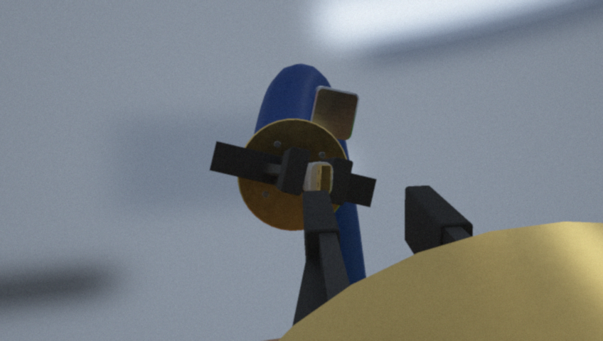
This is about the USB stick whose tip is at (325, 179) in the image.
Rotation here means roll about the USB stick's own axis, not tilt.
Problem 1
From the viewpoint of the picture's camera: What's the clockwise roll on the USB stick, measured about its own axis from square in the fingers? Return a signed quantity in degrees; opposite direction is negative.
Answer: -10
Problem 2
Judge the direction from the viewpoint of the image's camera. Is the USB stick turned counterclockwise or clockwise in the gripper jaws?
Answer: counterclockwise
